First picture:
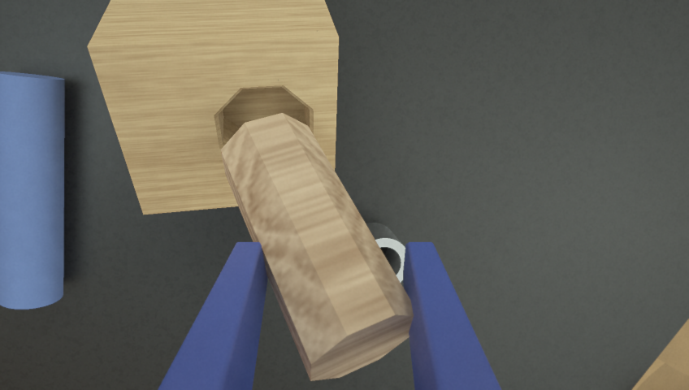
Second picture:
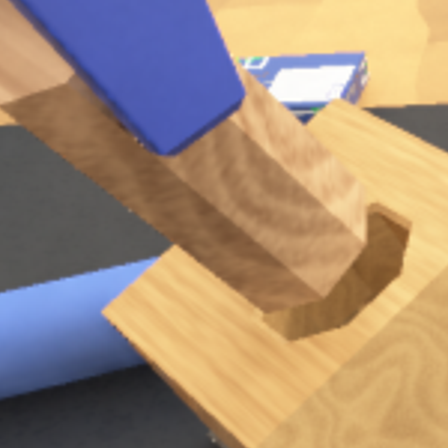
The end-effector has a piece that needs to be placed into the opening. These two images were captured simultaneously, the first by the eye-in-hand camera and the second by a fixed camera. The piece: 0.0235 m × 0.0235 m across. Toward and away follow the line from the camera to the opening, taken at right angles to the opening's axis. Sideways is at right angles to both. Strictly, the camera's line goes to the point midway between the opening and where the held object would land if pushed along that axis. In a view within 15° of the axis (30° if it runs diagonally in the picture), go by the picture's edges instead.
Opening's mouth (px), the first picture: (265, 129)
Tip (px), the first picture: (266, 150)
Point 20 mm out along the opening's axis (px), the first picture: (270, 175)
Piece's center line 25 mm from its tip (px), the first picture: (302, 222)
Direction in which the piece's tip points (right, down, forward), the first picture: [-0.43, -0.73, 0.54]
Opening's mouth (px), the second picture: (331, 271)
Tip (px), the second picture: (295, 235)
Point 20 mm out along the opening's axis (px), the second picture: (256, 176)
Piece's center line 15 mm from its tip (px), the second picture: (238, 186)
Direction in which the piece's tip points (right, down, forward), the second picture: [0.40, 0.35, 0.85]
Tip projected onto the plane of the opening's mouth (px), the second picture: (326, 274)
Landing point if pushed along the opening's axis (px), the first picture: (265, 132)

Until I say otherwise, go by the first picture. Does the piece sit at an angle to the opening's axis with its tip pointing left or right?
Left

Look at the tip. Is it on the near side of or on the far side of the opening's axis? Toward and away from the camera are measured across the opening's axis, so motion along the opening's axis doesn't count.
Far side

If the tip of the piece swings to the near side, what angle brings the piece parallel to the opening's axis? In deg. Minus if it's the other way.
-10
